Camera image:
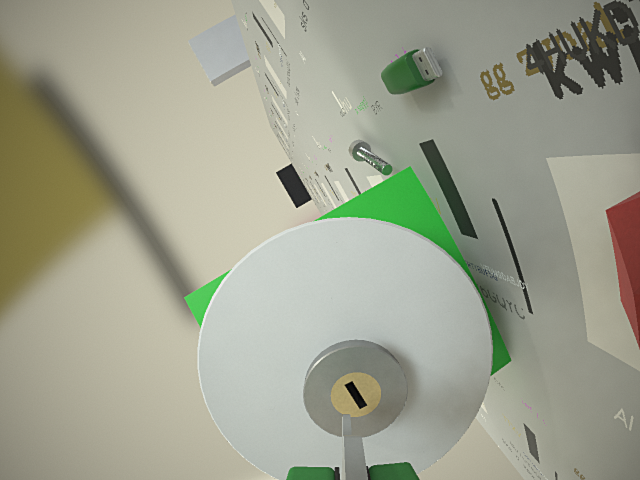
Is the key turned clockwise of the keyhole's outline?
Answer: Yes.
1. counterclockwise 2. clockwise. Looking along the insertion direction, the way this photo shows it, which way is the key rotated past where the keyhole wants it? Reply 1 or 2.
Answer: 2
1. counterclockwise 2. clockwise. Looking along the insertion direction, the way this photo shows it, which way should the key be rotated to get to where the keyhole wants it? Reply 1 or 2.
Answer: 1
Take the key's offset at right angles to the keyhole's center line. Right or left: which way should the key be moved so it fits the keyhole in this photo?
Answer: right
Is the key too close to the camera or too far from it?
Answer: Too far
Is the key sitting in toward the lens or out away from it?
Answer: out
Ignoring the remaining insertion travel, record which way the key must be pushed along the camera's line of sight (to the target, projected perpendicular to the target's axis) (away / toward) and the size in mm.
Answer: Toward, 2 mm
